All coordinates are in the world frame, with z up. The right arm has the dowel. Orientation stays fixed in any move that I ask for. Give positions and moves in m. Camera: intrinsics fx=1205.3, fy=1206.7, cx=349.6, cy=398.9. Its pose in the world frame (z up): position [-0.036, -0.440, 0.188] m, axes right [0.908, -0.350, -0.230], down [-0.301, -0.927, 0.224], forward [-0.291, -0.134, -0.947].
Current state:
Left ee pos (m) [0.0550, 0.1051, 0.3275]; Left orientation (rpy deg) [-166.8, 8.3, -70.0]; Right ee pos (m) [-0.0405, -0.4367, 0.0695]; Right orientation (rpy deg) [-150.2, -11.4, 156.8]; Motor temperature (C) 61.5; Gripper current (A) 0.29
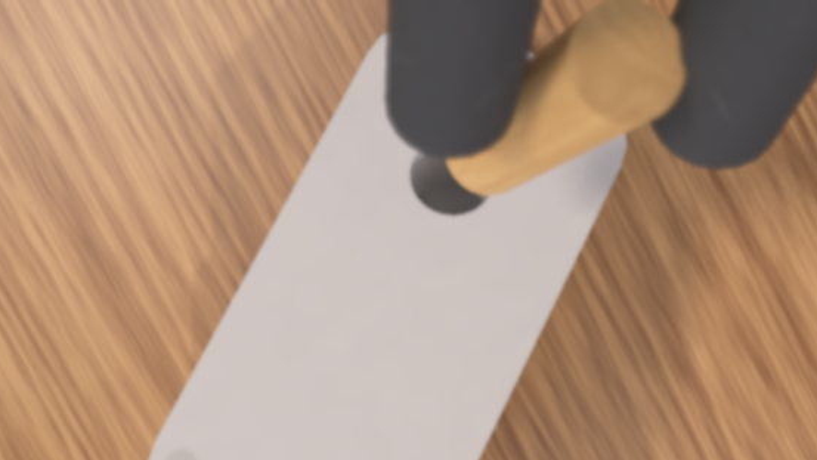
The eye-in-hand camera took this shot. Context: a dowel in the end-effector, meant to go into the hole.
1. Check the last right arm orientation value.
[-150.2, -11.4, 156.8]

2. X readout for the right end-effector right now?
-0.0405 m

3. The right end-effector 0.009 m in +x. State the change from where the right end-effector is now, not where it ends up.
[0.0090, 0.0000, 0.0000]

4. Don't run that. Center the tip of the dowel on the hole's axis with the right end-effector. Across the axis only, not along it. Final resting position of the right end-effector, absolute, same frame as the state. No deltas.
[-0.0416, -0.4309, 0.0676]
